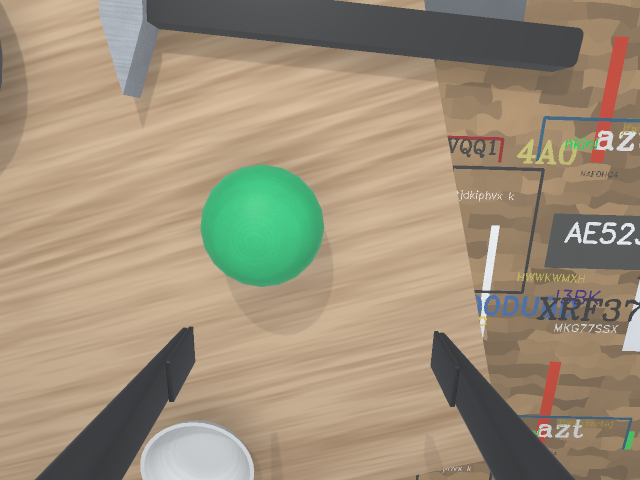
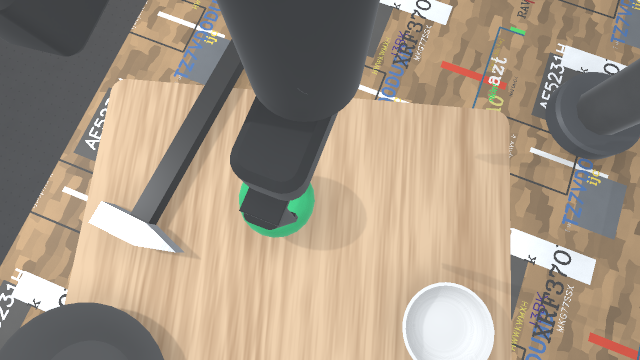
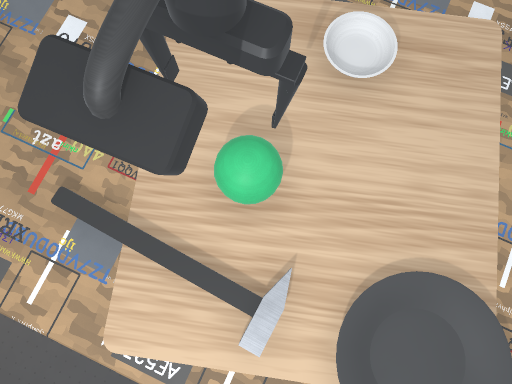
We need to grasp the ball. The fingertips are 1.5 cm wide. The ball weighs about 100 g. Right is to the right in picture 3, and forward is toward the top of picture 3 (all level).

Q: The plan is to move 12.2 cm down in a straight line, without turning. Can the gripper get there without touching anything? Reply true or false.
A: false
